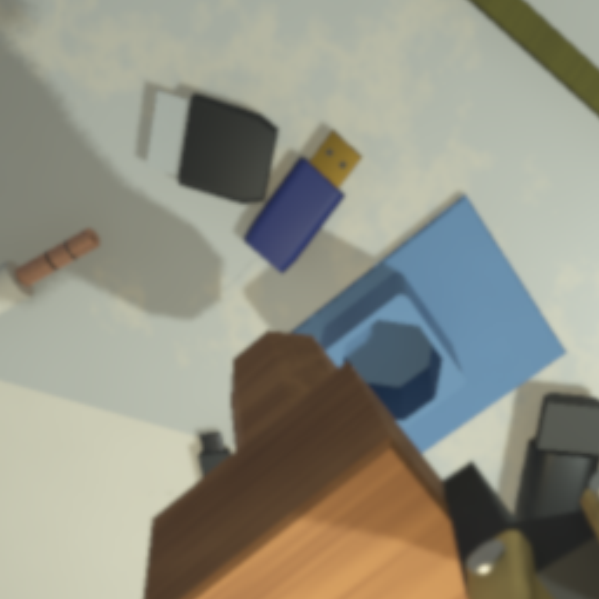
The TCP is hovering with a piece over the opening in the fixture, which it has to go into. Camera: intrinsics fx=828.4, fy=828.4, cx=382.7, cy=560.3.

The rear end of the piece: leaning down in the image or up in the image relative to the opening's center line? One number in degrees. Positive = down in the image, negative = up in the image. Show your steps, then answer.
Leading end at (284, 385)
50 mm back along its center line: (304, 452)
If it were straight, that would be at (263, 449)
The difference has a component of 4.1 px down in the image
At about 4.3 px/mm, that's 4.1 / 4.3 = 1.0 mm
Its rear end leans asin(1.0 / 50) = 1° that way, so its leading end points up in the image
=> 1
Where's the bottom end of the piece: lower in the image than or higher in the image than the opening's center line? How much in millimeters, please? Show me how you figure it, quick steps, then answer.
Leading end at (284, 385), opening at (391, 371)
Gap along the axis ≈ 24.2 mm
Pushed straight in, it lands at (292, 362)
Its miss has a component of 9.6 px up in the image
Scale that way ≈ 3.32 px/mm
Offset = 9.6 / 3.32 = 2.9 mm
=> higher, 2.9 mm
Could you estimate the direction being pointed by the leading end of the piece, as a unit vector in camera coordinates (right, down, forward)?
[-0.19, -0.48, 0.86]
